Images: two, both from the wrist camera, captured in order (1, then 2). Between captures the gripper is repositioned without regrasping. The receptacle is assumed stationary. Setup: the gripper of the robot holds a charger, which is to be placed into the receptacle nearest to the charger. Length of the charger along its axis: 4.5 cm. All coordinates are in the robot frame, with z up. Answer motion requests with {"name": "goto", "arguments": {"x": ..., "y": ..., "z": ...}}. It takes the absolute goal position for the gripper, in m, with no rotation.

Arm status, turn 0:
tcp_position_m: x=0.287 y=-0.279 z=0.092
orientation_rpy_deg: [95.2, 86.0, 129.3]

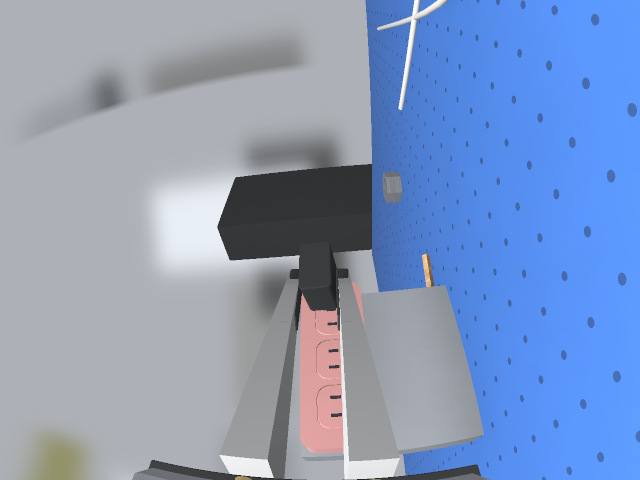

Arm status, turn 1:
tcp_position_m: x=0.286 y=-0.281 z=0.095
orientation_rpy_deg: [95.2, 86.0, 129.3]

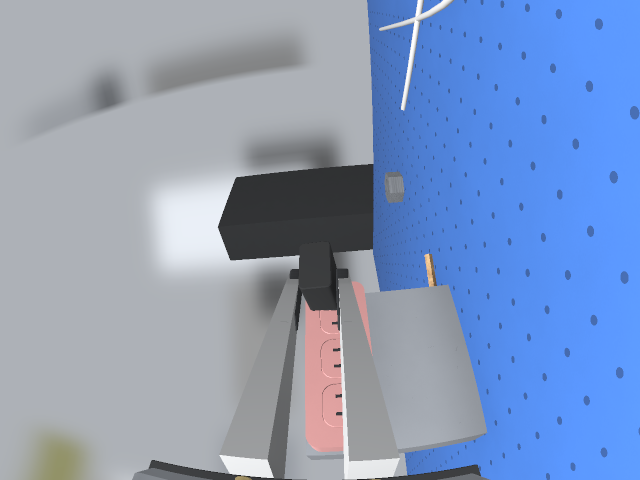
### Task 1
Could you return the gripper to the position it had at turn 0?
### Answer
{"name": "goto", "arguments": {"x": 0.287, "y": -0.279, "z": 0.092}}
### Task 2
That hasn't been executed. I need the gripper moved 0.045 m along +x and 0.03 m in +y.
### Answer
{"name": "goto", "arguments": {"x": 0.331, "y": -0.251, "z": 0.095}}
